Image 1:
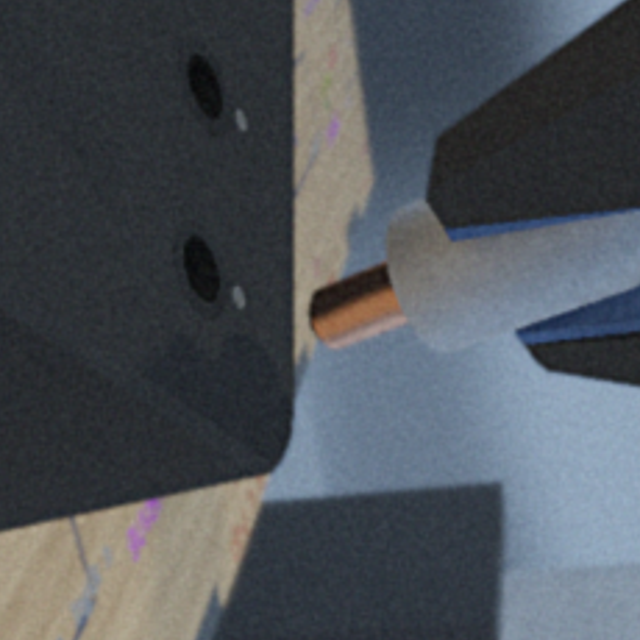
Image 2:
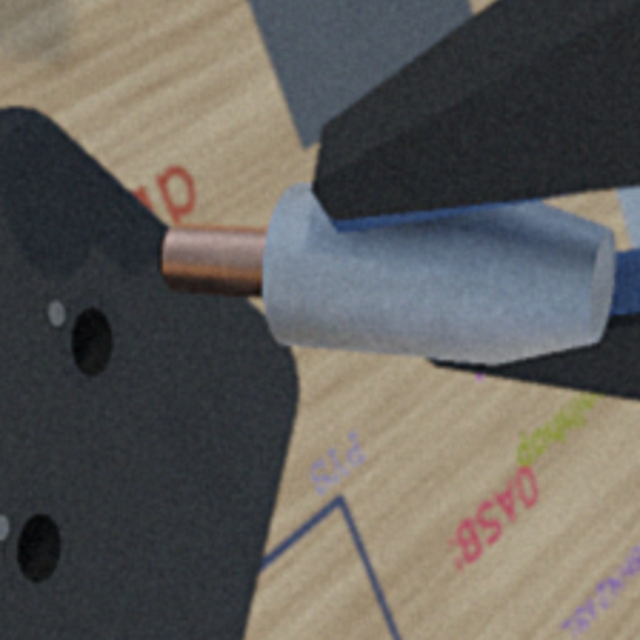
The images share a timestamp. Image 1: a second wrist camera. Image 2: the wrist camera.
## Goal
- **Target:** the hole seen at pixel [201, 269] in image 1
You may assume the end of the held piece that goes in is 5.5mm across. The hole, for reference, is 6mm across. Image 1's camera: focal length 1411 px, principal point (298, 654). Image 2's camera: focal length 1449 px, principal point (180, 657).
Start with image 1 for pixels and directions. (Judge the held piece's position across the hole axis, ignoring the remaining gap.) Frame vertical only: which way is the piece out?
Toward the bottom
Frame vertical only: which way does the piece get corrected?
Toward the top
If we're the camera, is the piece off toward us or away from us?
away from us
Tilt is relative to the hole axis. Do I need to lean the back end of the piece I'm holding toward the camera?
No.
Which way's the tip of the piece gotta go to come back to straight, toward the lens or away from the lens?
Toward
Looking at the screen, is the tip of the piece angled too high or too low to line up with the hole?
Too low
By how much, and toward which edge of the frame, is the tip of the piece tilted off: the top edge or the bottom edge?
5° toward the bottom edge
